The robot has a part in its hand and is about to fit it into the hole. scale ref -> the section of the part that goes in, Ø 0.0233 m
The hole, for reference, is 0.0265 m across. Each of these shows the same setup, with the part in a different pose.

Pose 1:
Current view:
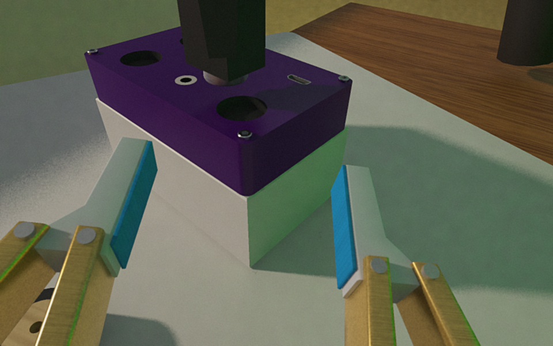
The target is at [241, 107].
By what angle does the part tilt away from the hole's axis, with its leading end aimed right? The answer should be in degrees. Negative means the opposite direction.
0
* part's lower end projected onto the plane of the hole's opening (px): [227, 95]

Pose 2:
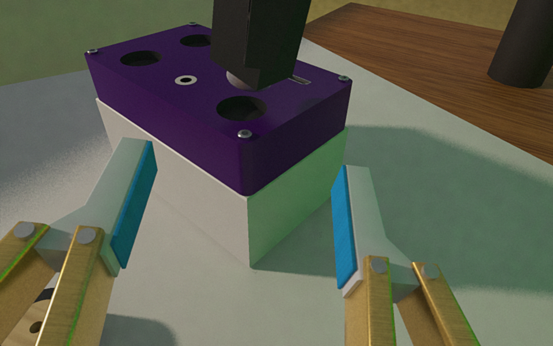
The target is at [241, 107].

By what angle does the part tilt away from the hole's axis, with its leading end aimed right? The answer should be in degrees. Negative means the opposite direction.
-9
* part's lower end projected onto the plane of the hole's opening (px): [250, 104]

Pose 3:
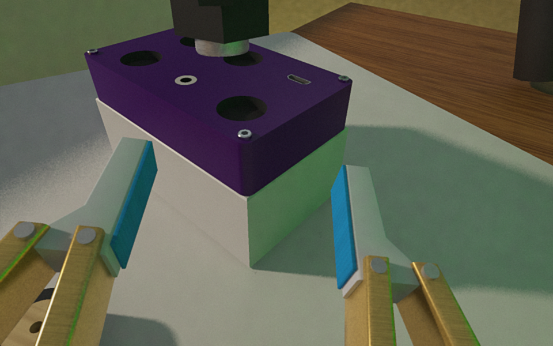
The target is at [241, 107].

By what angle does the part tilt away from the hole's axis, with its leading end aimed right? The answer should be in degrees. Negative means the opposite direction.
1
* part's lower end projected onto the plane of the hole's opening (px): [227, 115]

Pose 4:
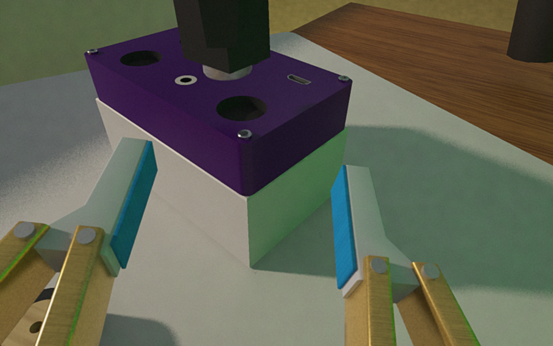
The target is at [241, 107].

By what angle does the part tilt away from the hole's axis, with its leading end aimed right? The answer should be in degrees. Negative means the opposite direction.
2
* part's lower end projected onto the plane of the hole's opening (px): [230, 108]

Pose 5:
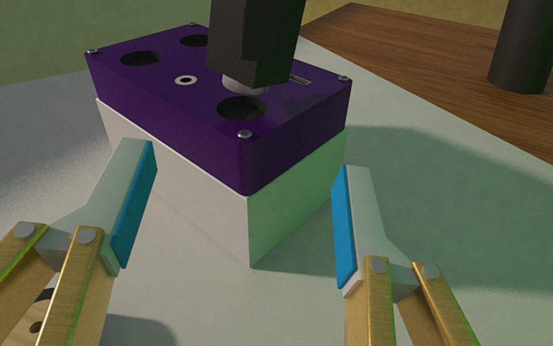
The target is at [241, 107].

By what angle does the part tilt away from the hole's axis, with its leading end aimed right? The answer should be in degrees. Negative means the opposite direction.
-10
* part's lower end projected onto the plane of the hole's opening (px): [246, 107]

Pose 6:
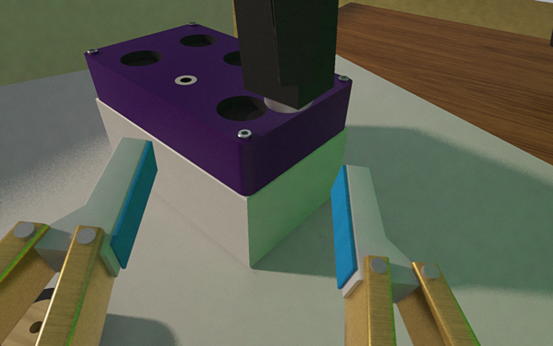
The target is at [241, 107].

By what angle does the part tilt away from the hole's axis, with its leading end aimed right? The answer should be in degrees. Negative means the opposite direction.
4
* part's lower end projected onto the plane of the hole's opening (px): [287, 122]

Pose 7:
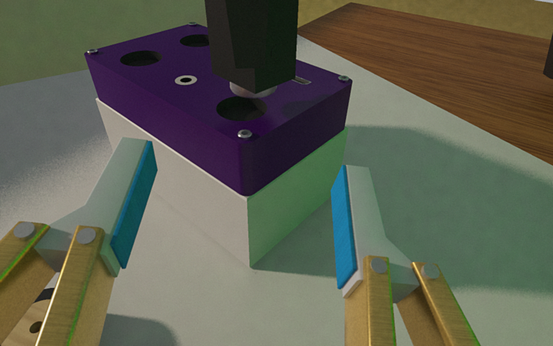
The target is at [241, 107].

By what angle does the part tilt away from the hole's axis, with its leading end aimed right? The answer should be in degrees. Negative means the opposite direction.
1
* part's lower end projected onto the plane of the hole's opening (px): [254, 108]

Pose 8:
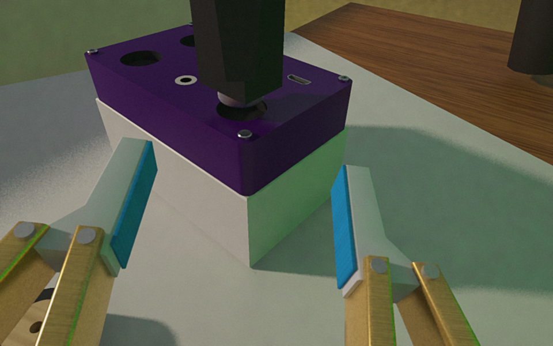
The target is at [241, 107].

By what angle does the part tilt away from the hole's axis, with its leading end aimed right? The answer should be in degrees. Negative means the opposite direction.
0
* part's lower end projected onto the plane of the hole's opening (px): [241, 107]
